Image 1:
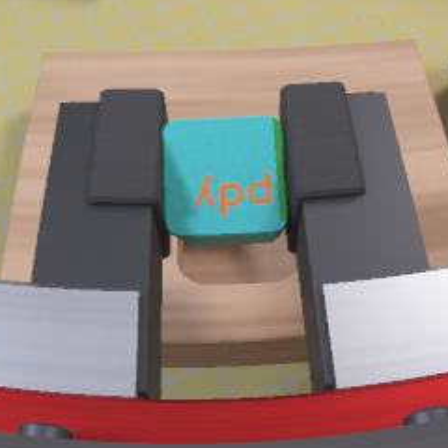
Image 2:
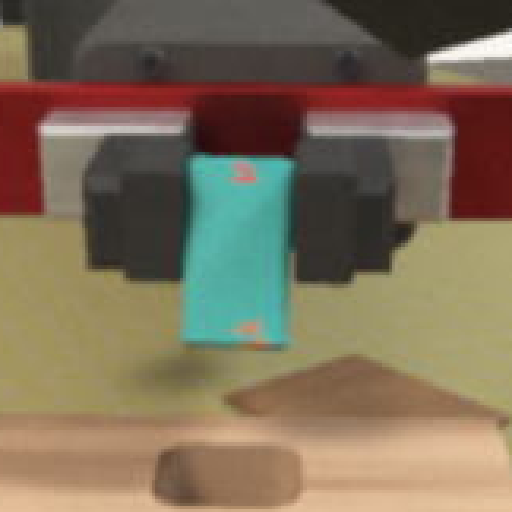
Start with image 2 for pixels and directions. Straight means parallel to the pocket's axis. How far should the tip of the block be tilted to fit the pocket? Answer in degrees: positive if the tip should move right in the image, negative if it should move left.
+3°
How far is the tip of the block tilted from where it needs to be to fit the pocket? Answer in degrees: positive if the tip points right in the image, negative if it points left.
-3°
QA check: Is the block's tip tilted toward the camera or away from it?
The tip is tilted 23° toward the camera.
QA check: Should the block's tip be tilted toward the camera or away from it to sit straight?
The tip should be tilted 23° away from the camera.
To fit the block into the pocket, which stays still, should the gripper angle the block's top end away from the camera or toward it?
Angle the top end 23 degrees toward the camera.
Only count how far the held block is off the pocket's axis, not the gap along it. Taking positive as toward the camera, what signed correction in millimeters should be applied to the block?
+3.9 mm
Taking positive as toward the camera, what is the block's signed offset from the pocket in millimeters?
-3.9 mm
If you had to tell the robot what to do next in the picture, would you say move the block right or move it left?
I'd say move it left.
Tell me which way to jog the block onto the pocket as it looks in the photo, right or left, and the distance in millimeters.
Left, 1.3 millimeters
